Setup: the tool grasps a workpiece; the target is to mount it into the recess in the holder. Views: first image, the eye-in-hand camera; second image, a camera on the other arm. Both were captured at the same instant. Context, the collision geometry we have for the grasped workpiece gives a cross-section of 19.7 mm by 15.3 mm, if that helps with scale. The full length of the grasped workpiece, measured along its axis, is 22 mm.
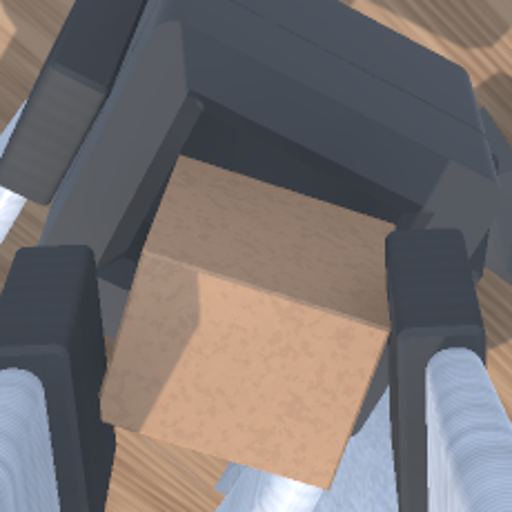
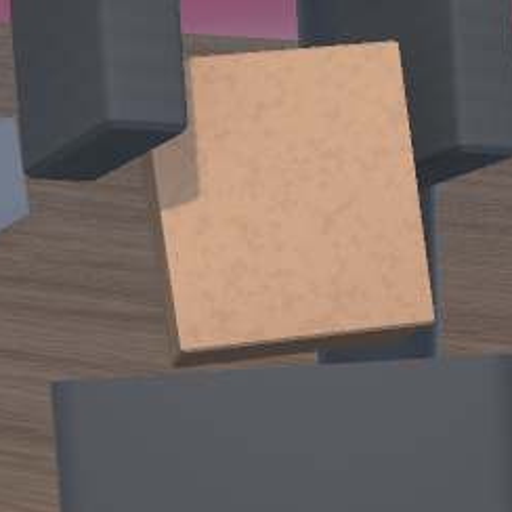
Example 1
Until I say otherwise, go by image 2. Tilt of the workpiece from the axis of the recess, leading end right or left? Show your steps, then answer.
Leading end at [297, 347]
20 mm back along its center line: [262, 96]
If it were straight, that would be at [280, 94]
The difference has a component of 18.1 px left
At about 12.55 px/mm, that's 18.1 / 12.55 = 1.4 mm
Its tail end leans asin(1.4 / 20) = 4° that way, so its leading end points right
So: Right
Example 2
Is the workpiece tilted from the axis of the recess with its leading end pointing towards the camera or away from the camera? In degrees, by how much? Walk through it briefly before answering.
Leading end at [297, 347]
20 mm back along its center line: [262, 96]
If it were straight, that would be at [280, 94]
The difference has a component of 0.2 px towards the camera
At about 2.98 px/mm, that's 0.2 / 2.98 = 0.1 mm
Its tail end leans asin(0.1 / 20) = 0° that way
So: 0°
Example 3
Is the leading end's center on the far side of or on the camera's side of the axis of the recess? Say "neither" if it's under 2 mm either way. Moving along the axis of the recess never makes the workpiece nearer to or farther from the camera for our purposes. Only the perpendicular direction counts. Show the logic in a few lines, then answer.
Image 2: leading end at [297, 347], recess at [293, 378]
Image 1: leading end at [262, 265], recess at [262, 243]
Let g be the gap along the axis, d the offset away from image 2's camera, and s the offset to the right in image 2
s ≈ 0.5 mm
In image 2 it looks 2.5 mm out along the axis: 1.0 g - 0.06 d = 2.5
In image 1 it looks 1.9 mm out along the axis: 0.41 g - 0.84 d + 0.34 s = 1.9
Solving: g = 2.4 mm, d = -0.9 mm
So: neither
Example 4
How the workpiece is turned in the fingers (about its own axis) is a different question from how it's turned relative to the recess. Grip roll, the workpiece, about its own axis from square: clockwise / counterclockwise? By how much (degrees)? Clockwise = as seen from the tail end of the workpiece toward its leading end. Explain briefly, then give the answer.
Across its leading end, its midline runs from [176, 361] to [415, 333]
Square in the fingers, that would run from [186, 357] to [400, 338]
So it's rolled about 20° clockwise
So: 20° clockwise
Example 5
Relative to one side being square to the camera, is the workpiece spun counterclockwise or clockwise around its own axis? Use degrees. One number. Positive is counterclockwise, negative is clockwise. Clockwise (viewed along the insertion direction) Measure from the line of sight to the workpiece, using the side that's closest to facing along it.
8
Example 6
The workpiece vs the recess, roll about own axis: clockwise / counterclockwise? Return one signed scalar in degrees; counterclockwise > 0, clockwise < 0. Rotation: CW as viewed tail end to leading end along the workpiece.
11
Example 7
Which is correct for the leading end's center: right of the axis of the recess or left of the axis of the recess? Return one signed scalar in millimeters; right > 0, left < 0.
0.5
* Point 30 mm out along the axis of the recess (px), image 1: [254, 410]
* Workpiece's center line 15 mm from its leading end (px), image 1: [246, 338]
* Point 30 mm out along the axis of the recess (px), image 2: [267, 1]
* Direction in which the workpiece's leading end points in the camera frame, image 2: [0.13, 0.99, 0.10]
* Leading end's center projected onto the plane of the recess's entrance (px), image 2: [299, 377]
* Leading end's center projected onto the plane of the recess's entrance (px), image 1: [263, 253]
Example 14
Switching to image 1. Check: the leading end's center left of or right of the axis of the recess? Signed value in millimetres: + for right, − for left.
0.1
